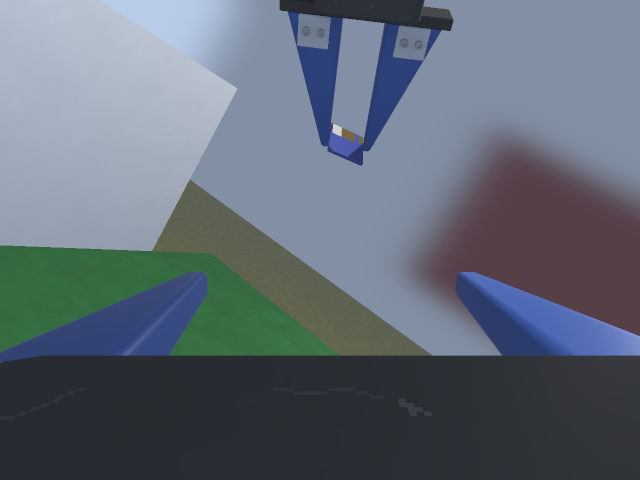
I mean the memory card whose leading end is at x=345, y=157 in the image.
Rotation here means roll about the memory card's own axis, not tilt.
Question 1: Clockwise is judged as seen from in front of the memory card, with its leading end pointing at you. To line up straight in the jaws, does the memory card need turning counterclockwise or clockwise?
counterclockwise
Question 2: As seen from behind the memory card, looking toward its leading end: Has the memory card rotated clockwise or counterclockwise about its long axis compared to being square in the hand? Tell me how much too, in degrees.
19.4° counterclockwise
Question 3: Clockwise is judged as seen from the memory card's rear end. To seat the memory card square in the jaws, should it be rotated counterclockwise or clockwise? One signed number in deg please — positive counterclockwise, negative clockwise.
-19.4
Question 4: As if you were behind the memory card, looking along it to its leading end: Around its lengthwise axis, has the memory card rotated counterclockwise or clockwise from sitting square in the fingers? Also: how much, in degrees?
19.4° counterclockwise
